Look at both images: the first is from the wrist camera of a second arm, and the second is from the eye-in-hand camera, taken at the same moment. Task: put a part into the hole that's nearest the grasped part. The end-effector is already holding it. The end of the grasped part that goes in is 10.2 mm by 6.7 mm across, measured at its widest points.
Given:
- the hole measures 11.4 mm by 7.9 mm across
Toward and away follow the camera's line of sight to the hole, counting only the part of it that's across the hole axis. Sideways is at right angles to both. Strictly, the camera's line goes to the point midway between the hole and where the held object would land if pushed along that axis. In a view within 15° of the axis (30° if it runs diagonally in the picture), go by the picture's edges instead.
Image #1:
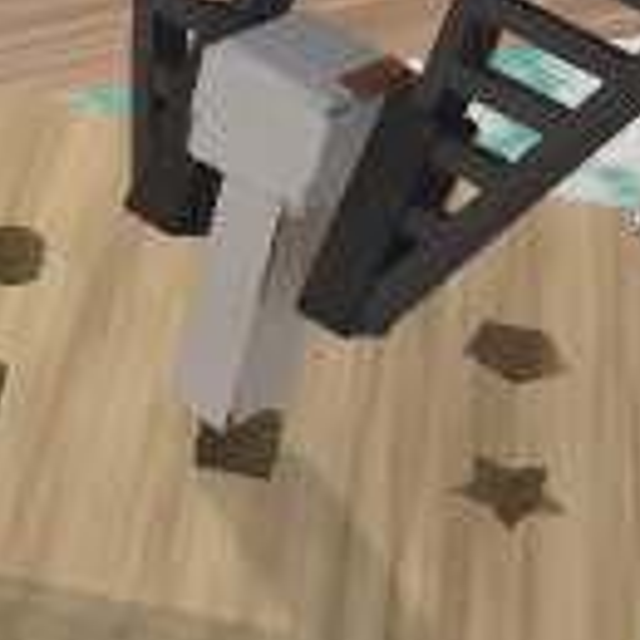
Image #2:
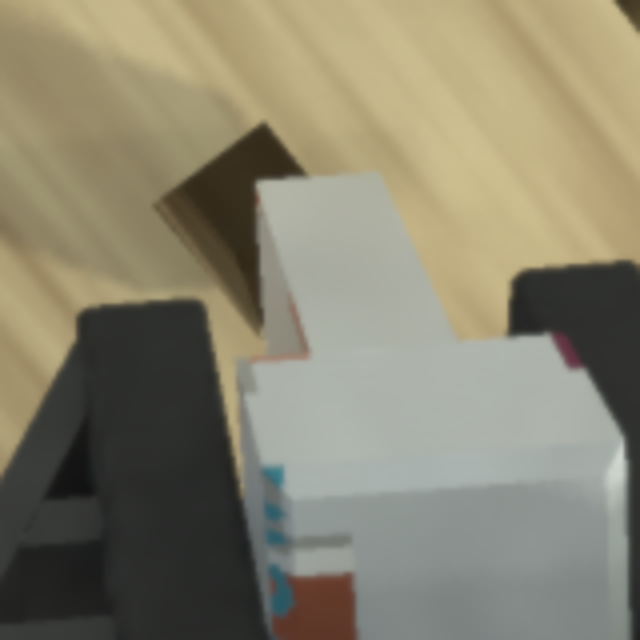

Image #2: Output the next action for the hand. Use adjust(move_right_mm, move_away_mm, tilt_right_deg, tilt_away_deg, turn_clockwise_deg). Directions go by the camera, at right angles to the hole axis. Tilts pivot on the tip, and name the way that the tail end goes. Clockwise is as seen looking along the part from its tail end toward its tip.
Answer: adjust(-2.1, -1.3, 2, -3, -33)
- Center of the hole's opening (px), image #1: (239, 438)
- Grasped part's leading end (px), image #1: (227, 400)
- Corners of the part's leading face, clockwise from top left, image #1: (175, 402), (234, 370), (279, 399), (220, 432)
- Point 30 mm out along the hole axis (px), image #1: (290, 174)
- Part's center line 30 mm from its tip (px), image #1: (296, 133)
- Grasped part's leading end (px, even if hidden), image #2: (320, 261)
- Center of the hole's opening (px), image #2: (269, 239)
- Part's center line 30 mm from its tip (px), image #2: (417, 526)
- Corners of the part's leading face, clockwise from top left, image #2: (263, 186), (369, 177), (377, 335), (273, 343)
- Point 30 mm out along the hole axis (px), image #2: (364, 454)
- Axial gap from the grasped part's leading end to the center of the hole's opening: 2.8 mm
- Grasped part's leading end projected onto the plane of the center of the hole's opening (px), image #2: (312, 245)
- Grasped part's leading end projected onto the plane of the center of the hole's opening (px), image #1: (223, 424)
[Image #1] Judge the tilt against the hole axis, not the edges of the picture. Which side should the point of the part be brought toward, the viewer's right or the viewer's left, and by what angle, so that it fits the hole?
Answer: The viewer's right, 3°
